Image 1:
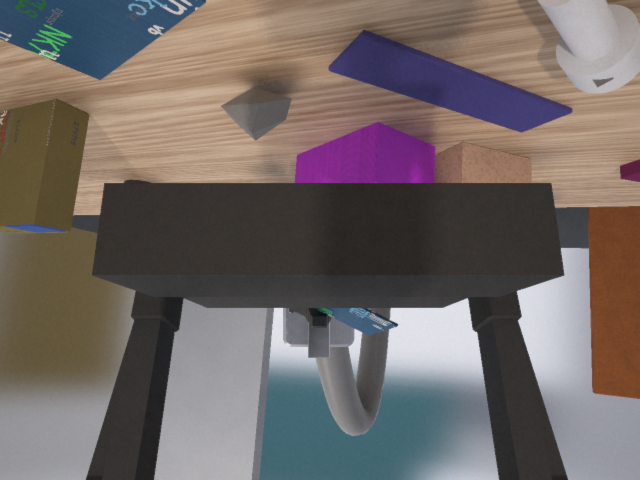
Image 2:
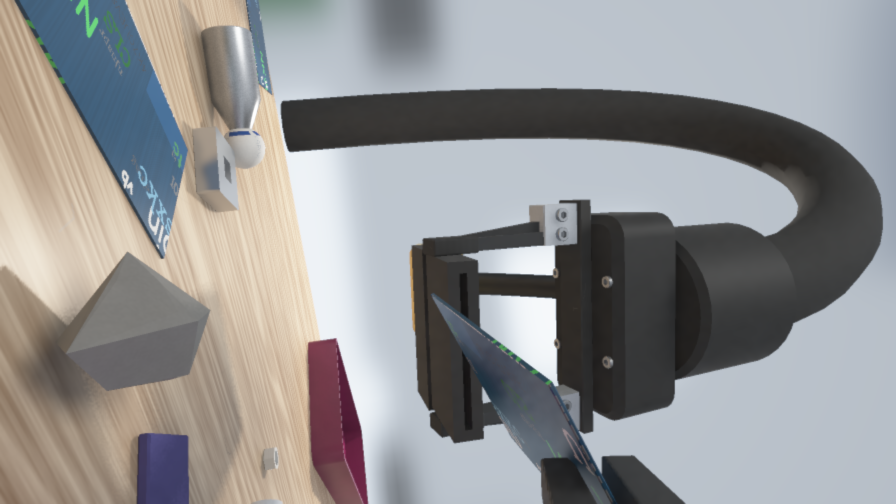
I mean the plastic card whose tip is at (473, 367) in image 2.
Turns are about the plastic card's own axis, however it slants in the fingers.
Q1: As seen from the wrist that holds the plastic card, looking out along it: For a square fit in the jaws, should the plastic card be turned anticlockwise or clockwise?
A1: Clockwise

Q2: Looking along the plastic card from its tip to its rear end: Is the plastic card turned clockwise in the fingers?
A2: Yes

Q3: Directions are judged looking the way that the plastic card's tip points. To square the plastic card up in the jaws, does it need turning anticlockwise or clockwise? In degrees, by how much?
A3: 26.6° clockwise

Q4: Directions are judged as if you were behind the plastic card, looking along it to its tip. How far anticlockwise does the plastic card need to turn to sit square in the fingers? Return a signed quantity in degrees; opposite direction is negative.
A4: -26.6
